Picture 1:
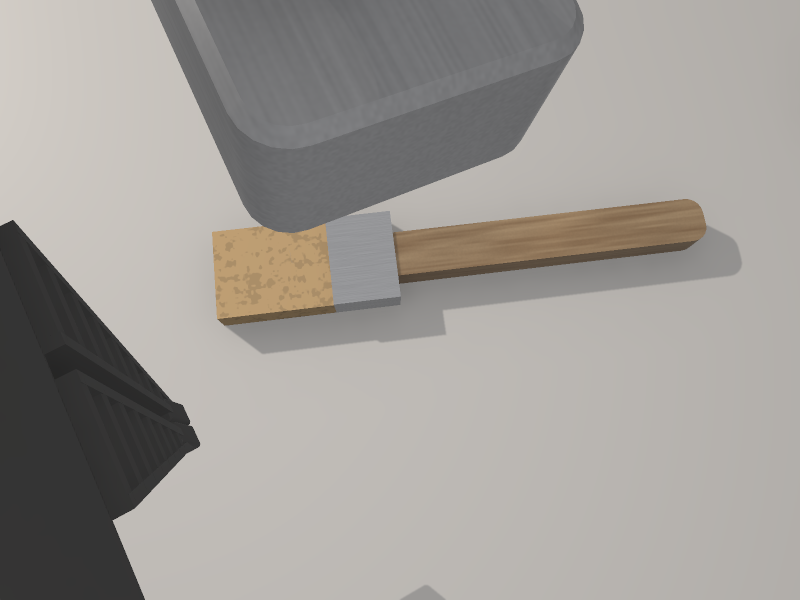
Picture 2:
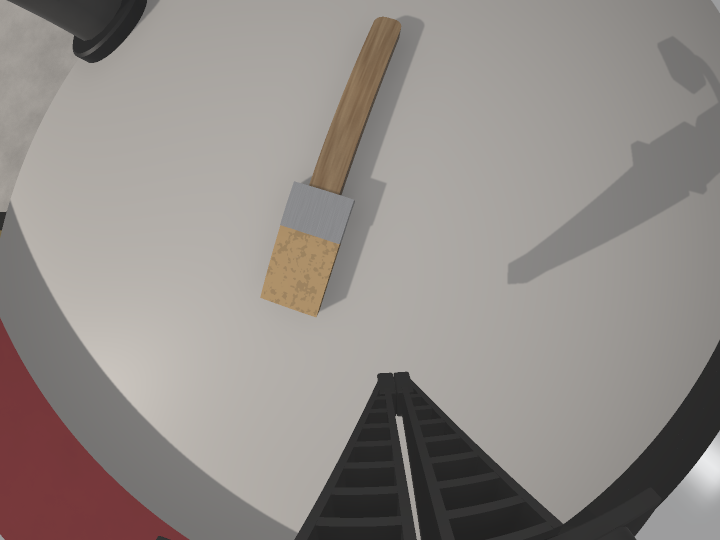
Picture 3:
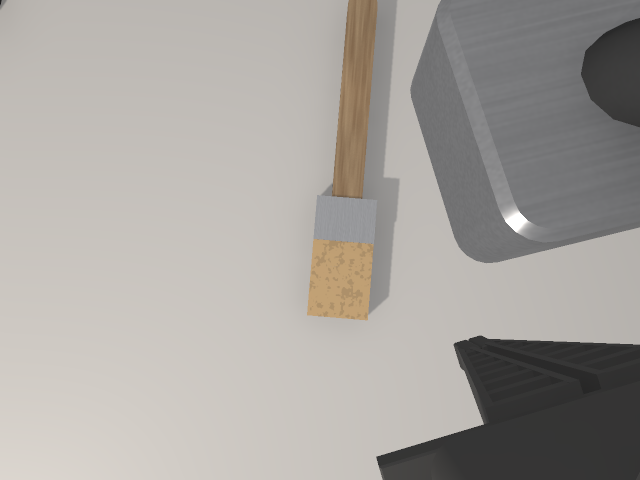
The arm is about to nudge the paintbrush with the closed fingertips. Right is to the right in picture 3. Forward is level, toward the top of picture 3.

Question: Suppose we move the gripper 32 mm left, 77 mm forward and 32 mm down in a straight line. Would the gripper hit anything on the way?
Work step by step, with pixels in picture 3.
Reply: Path of the gripper's tip: (471, 351) to (392, 201)
Height above the table: 55 mm to 23 mm
Nothing is in the way.
Answer: No.
